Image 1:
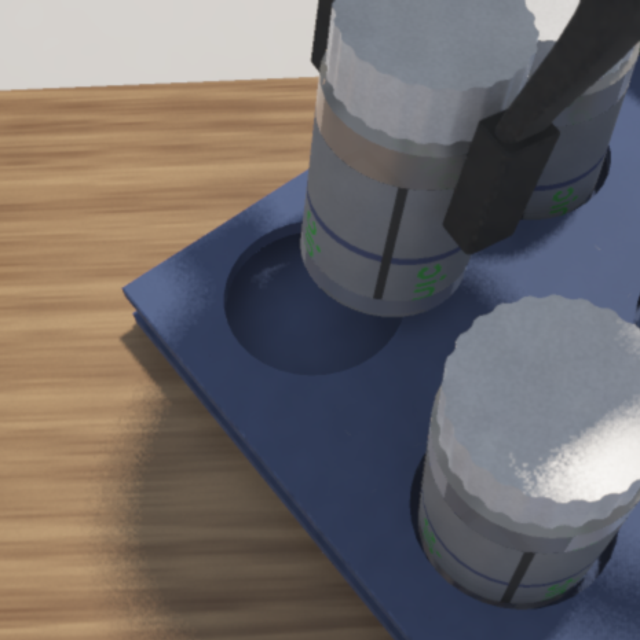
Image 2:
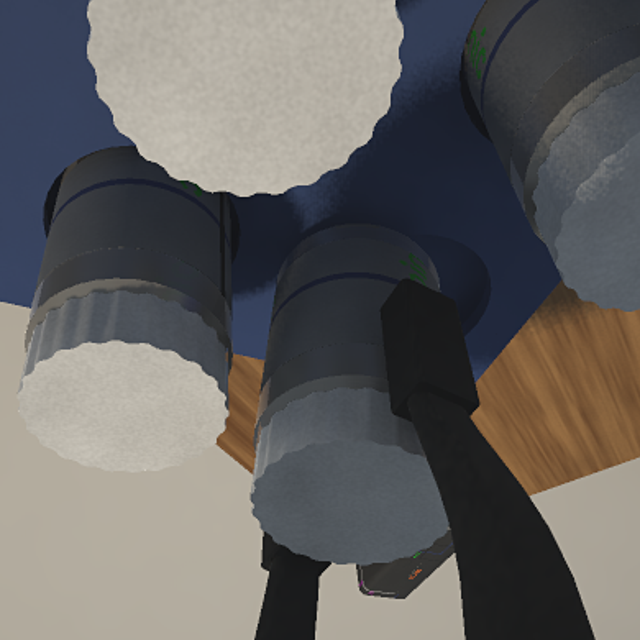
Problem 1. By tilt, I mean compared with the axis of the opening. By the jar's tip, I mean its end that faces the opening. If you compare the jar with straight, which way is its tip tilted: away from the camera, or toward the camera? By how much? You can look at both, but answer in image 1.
Toward the camera, 4.6 degrees
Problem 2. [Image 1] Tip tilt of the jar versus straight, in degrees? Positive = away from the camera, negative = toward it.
-4.6°
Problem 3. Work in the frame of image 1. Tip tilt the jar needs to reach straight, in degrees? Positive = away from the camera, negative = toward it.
+4.6°
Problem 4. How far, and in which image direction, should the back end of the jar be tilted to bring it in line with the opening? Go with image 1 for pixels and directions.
7.9° to the left
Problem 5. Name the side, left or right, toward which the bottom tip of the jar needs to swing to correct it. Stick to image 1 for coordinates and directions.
right
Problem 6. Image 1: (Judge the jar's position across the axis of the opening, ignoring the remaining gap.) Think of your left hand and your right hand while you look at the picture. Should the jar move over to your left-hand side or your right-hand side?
It should move over to the left-hand side.
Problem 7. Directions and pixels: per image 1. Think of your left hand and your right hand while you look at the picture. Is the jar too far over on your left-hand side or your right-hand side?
It's too far over on the right-hand side.
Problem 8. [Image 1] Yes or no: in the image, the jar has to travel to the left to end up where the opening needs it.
Yes
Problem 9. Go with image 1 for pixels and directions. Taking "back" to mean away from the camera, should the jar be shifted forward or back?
forward
